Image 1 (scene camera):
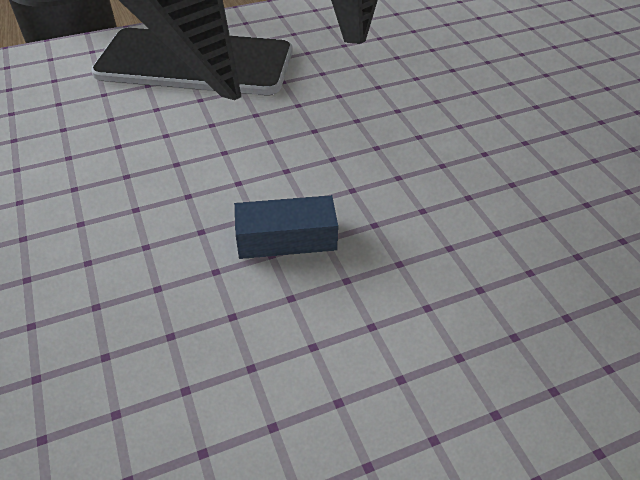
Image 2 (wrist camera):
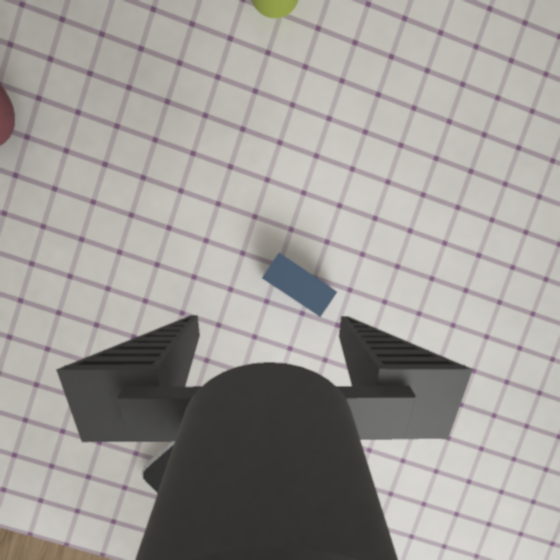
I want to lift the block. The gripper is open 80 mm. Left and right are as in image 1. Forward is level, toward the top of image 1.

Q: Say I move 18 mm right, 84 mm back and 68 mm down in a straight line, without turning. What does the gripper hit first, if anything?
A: Nothing
